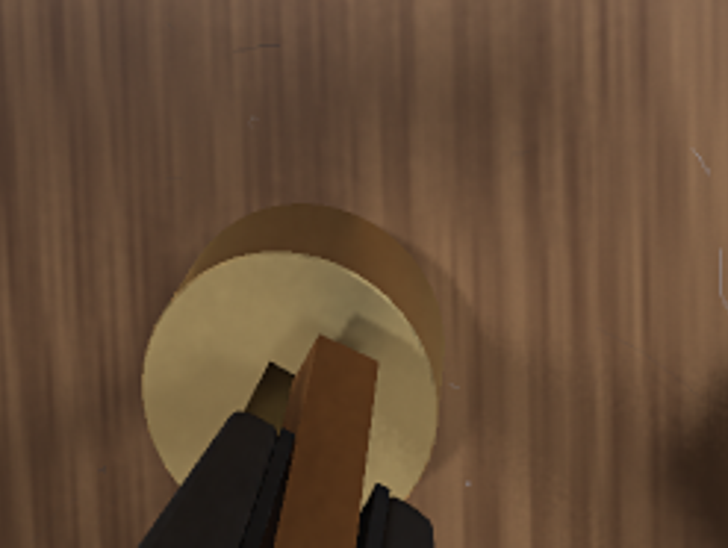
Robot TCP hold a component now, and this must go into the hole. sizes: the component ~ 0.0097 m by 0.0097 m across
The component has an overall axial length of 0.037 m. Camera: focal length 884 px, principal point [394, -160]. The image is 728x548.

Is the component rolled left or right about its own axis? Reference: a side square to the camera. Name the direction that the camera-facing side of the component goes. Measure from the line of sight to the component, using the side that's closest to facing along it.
right

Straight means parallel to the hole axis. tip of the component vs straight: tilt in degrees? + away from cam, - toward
-10.0°

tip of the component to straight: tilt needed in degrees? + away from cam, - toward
+10.0°

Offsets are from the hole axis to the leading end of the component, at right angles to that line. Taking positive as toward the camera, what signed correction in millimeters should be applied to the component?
-14.2 mm

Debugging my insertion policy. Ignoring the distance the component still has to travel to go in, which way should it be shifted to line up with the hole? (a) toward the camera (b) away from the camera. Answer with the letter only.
b

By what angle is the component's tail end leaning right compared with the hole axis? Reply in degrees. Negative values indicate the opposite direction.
5.1

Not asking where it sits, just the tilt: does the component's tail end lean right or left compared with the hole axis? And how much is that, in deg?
right, 5.1°

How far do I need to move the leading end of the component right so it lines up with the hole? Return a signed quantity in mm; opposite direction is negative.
-5.6

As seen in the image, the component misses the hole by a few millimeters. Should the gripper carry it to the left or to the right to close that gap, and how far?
To the left, 5.6 mm
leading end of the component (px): [335, 371]
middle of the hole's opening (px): [285, 407]
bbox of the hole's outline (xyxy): [239, 360, 331, 453]
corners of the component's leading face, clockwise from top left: [319, 333], [378, 361], [351, 408], [292, 380]
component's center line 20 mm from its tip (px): [311, 501]
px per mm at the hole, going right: 6.3
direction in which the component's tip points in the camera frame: [0.08, -0.24, 0.97]
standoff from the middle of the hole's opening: 7.7 mm
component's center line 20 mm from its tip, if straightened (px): [305, 474]
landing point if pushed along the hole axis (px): [344, 339]
